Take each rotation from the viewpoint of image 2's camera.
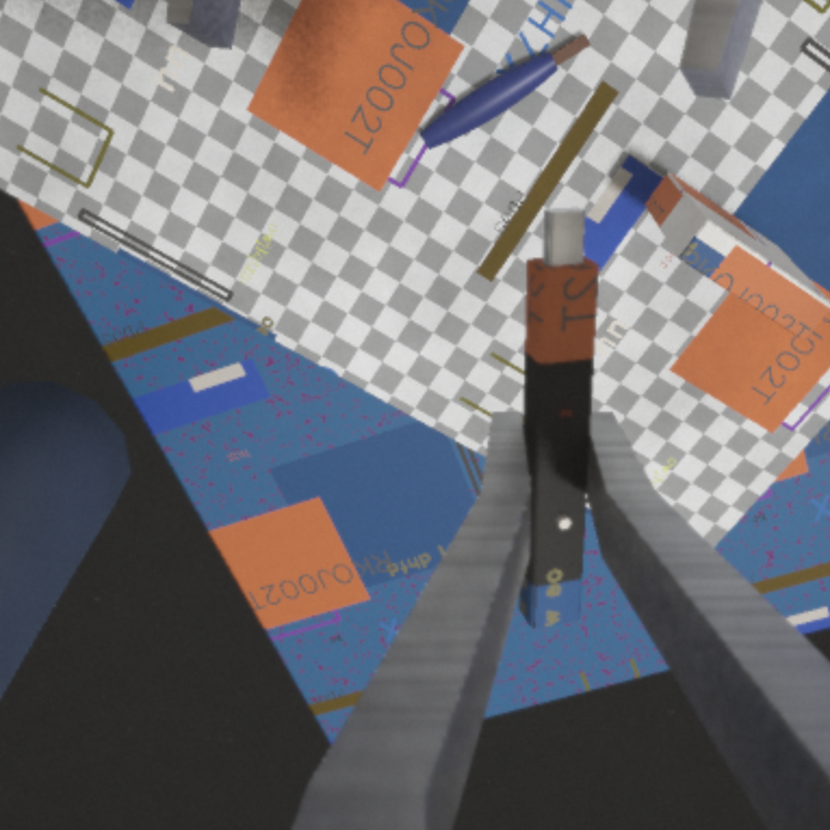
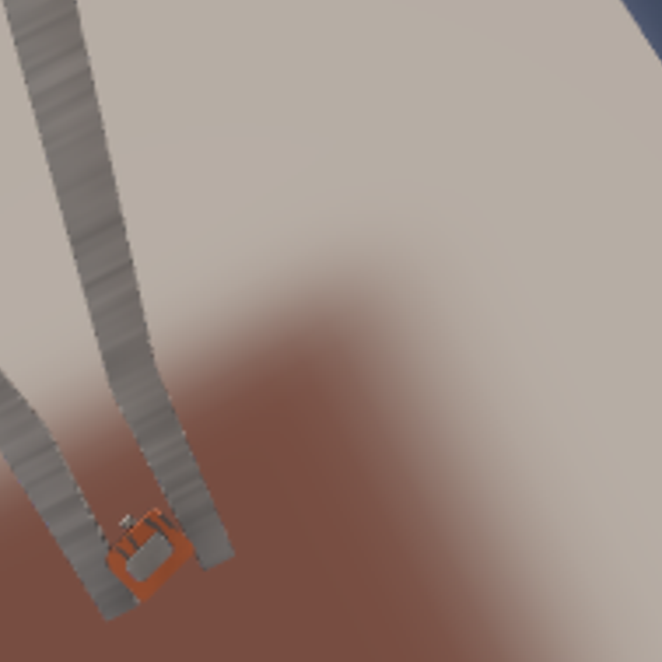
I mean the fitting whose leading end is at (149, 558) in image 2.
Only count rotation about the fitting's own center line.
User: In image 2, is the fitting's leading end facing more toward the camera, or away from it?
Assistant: toward
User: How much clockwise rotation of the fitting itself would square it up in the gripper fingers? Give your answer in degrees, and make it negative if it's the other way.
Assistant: 18
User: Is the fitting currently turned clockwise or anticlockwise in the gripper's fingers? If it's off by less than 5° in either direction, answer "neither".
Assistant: anticlockwise
